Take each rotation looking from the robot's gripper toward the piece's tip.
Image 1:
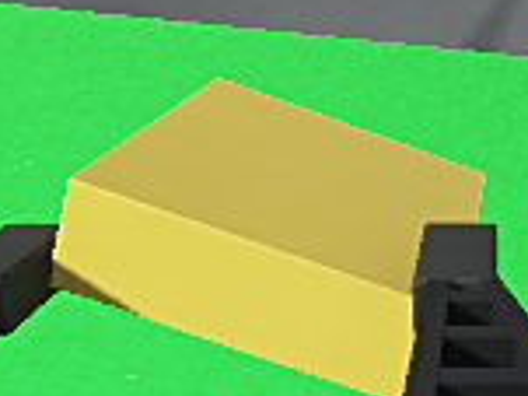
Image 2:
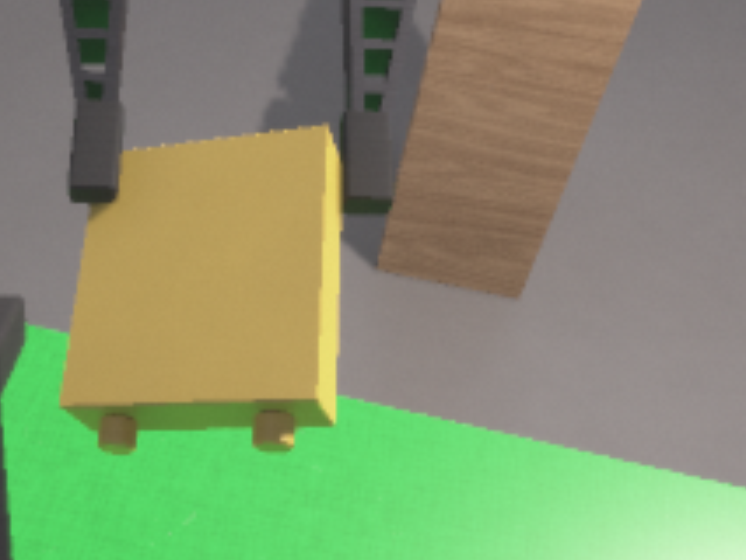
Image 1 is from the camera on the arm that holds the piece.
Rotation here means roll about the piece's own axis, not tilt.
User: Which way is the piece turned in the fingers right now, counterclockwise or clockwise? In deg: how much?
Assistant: 20° clockwise
